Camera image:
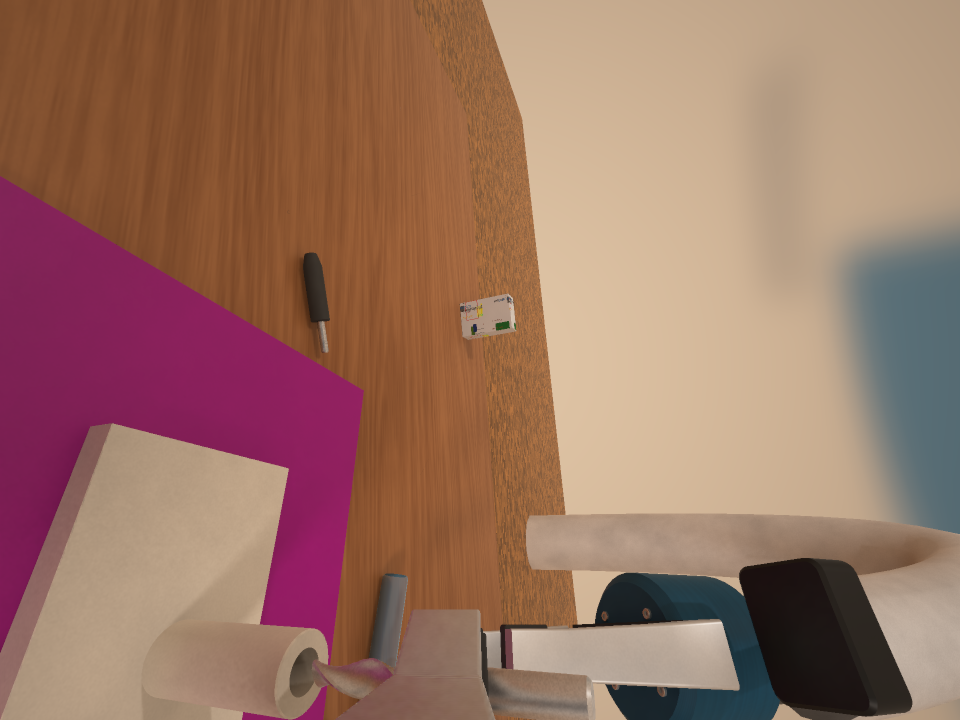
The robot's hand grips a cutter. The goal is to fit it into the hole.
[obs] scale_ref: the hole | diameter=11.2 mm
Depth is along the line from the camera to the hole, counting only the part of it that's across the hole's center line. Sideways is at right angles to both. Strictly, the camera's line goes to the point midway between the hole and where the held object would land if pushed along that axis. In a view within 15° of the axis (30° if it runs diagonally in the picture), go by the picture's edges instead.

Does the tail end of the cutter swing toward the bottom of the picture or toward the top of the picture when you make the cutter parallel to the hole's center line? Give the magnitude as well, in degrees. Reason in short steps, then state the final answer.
Leading end at (318, 673)
50 mm back along its center line: (500, 691)
If it were straight, that would be at (497, 694)
The difference has a component of 3.2 px toward the top of the picture
At about 5.5 px/mm, that's 3.2 / 5.5 = 0.6 mm
Its tail end leans asin(0.6 / 50) = 1° that way, so its leading end points toward the bottom of the picture
=> down, 1°
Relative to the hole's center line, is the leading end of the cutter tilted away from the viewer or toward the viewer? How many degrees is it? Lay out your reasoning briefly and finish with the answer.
Leading end at (318, 673)
50 mm back along its center line: (500, 691)
If it were straight, that would be at (497, 694)
The difference has a component of 2.7 px away from the viewer
At about 1.34 px/mm, that's 2.7 / 1.34 = 2.0 mm
Its tail end leans asin(2.0 / 50) = 2° that way, so its leading end points toward the viewer
=> toward, 2°
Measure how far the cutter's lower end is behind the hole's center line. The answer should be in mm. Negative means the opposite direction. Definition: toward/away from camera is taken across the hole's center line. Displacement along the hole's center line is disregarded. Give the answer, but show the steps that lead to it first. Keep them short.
Leading end at (318, 673), hole at (304, 671)
Gap along the axis ≈ 6.1 mm
Pushed straight in, it lands at (300, 671)
Its miss has a component of 4.6 px toward the viewer
Scale that way ≈ 2.37 px/mm
Offset = 4.6 / 2.37 = 1.9 mm
=> -1.9
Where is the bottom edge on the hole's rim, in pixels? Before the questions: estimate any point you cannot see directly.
(297, 697)
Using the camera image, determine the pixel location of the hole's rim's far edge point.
(317, 673)
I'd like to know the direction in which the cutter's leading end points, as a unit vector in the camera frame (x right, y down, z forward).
[-0.95, 0.13, 0.29]
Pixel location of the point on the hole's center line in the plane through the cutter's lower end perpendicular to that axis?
(322, 673)
